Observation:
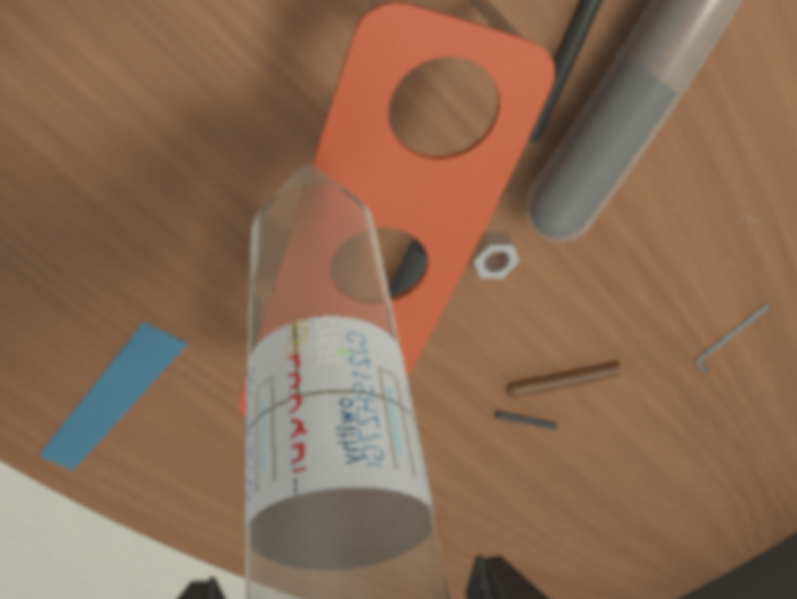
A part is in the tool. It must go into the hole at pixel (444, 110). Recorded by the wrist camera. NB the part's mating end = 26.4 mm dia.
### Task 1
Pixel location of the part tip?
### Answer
(308, 176)

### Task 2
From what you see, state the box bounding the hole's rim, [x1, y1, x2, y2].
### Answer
[388, 56, 499, 159]

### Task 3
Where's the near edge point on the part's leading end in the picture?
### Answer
(305, 165)

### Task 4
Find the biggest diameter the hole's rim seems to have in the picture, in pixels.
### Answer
114 px

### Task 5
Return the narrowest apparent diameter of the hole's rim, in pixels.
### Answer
100 px

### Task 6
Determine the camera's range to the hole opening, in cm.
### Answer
15.9 cm

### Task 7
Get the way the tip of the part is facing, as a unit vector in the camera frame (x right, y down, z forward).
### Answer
[-0.08, -0.53, 0.84]

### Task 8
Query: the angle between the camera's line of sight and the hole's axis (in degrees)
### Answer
29 deg

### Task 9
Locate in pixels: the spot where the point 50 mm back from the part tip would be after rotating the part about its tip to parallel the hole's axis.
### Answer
(318, 321)

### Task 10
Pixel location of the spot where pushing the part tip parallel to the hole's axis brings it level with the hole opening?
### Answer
(308, 172)

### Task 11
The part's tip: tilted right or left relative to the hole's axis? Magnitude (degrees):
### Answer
Left, 1 deg

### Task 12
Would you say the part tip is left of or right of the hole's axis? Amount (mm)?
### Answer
Left, 36 mm

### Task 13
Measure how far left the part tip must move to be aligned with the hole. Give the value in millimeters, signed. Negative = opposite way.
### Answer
-36

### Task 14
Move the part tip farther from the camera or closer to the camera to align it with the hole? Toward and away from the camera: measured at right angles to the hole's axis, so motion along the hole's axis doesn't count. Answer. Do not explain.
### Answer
Closer

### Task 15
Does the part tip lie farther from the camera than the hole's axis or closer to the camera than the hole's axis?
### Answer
Farther

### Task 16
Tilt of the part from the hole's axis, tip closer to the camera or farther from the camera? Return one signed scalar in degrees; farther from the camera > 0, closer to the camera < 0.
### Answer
-1

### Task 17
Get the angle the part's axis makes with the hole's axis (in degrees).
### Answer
1 deg
